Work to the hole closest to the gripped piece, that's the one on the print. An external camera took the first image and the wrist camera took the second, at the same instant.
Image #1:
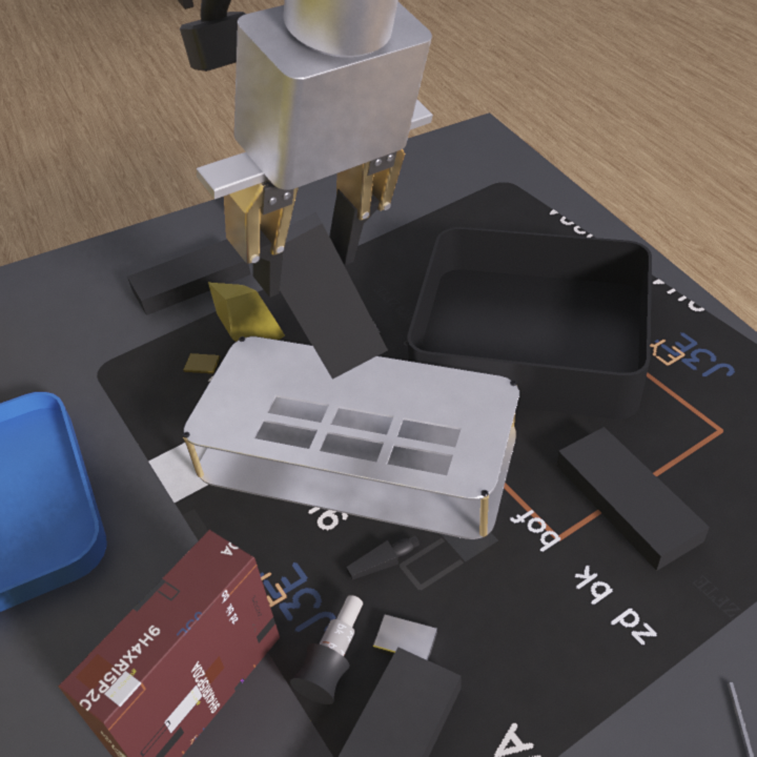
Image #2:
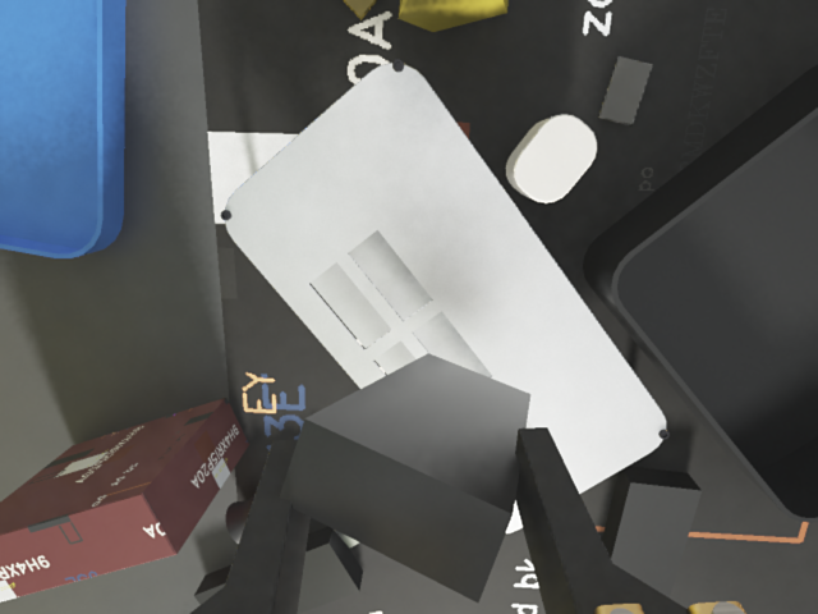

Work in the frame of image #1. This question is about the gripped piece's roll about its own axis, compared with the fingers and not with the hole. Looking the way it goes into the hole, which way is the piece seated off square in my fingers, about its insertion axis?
Clockwise
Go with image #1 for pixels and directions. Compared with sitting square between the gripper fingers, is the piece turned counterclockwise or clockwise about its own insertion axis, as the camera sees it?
Clockwise
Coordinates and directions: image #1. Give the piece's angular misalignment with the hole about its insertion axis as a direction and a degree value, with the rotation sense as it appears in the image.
anticlockwise 35 deg
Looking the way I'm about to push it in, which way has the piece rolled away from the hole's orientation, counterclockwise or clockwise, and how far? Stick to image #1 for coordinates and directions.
Counterclockwise, 35°.
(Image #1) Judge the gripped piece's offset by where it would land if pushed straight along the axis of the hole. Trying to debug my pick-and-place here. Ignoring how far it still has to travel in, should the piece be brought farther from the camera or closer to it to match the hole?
Closer
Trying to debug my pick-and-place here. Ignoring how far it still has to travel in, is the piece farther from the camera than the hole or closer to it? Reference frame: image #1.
Farther
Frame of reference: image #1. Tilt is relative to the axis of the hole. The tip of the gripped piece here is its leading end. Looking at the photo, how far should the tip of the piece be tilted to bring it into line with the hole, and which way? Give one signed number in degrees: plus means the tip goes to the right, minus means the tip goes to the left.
-18°
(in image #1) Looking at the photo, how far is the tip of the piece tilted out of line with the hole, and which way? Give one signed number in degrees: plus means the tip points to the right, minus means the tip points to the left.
18°
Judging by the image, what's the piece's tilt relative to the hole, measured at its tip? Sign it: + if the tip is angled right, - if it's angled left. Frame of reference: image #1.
18°
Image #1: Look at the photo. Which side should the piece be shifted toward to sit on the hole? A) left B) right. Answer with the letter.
A
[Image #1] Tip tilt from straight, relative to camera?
6° toward the camera.
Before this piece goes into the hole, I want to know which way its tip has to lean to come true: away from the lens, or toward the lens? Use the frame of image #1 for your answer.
Away from the lens
